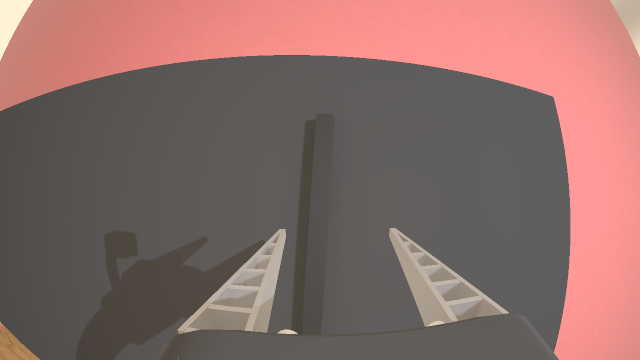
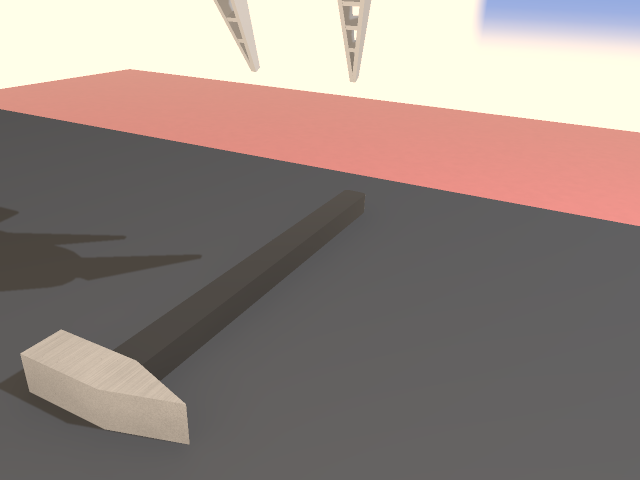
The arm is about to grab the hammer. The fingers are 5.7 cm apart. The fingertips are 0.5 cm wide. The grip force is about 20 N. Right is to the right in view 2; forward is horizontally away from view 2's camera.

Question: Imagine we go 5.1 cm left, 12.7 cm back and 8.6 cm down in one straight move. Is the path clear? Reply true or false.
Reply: true
